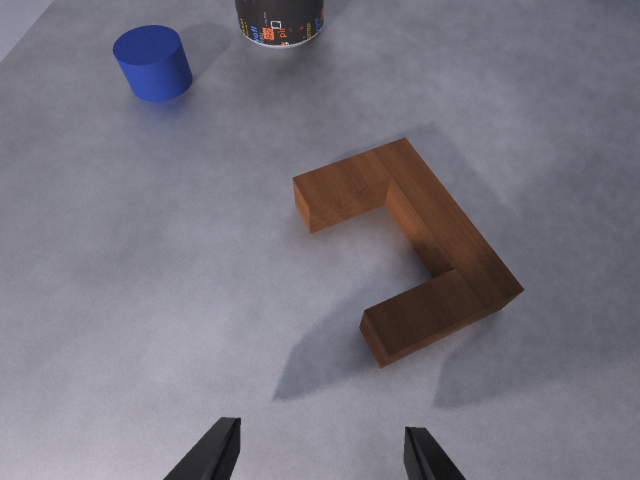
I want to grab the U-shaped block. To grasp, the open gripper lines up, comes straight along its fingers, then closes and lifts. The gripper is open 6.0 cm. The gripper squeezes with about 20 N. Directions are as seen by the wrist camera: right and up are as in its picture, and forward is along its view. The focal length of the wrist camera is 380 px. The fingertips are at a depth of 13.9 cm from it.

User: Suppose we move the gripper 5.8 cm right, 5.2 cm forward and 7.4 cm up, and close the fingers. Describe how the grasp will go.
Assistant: It's held firmly, and lifts cleanly.
